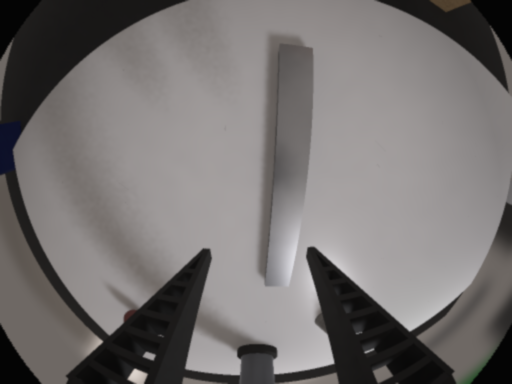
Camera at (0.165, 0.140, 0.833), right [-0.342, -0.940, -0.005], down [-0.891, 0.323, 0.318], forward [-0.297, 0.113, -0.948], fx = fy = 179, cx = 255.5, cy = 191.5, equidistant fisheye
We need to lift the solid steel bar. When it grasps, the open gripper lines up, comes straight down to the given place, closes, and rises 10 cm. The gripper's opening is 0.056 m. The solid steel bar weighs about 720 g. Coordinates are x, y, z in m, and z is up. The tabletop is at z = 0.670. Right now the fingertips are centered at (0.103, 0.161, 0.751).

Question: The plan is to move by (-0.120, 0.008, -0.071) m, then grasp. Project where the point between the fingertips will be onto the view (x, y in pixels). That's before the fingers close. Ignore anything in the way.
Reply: (283, 288)

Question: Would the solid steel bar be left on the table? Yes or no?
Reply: Yes

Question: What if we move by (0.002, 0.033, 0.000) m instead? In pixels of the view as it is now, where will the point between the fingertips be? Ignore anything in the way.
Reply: (207, 264)

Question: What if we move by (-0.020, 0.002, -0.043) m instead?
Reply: (264, 239)
